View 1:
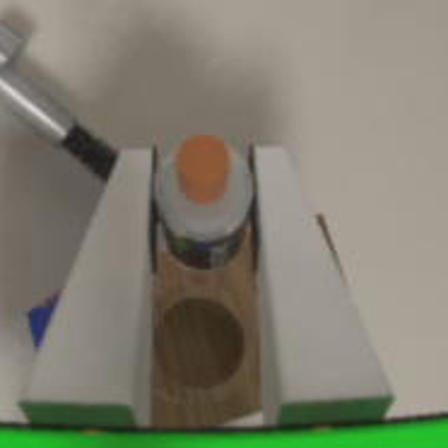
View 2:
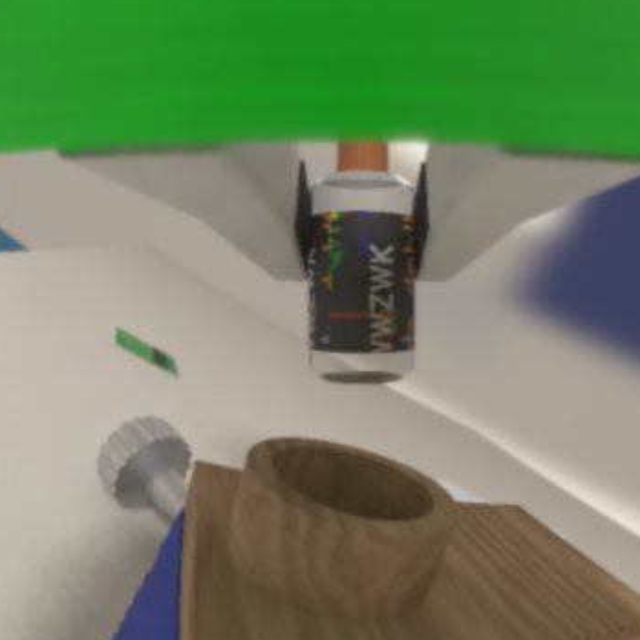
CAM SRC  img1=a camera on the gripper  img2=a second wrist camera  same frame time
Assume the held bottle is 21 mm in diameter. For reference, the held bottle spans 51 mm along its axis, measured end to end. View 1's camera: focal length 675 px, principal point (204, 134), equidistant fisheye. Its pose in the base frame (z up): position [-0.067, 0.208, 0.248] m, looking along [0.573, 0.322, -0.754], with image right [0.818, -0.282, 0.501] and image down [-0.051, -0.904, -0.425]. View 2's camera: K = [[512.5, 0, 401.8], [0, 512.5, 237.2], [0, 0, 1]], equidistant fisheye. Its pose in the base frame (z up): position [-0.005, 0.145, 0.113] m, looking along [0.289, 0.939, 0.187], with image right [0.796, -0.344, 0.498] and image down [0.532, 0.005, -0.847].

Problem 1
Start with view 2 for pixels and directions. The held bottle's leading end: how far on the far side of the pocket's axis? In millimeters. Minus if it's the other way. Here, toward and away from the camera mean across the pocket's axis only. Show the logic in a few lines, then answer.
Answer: View 2: leading end at (361, 377), pocket at (354, 480)
View 1: leading end at (204, 236), pocket at (200, 342)
Let g be the gap along the axis, d the offset away from view 2's camera, and s the offset to the right in view 2
s ≈ -3.8 mm
In view 2 it looks 20.1 mm out along the axis: 0.93 g + 0.36 d + 0.01 s = 20.1
In view 1 it looks -25.4 mm across the axis (down is positive): -0.89 d + 0.45 s = -25.4
Solving: g = 11.4 mm, d = 26.6 mm
=> 26.6
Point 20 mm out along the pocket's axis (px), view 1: (223, 333)
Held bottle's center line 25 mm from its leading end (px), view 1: (203, 204)
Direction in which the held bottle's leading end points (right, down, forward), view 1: [0.00, 0.43, 0.90]
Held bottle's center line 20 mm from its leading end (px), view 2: (361, 276)
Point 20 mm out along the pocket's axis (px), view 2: (391, 356)
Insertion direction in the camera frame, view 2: [-0.28, 0.95, -0.11]
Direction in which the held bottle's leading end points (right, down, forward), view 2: [0.00, 0.99, -0.11]
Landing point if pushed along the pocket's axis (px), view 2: (346, 428)
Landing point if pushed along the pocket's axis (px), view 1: (192, 247)

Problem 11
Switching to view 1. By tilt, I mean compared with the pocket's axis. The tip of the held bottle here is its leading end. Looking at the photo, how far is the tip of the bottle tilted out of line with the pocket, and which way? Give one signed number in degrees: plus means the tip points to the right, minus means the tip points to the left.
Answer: 16°

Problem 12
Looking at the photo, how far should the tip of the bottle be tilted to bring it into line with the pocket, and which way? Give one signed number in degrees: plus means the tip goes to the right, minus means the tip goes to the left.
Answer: -16°
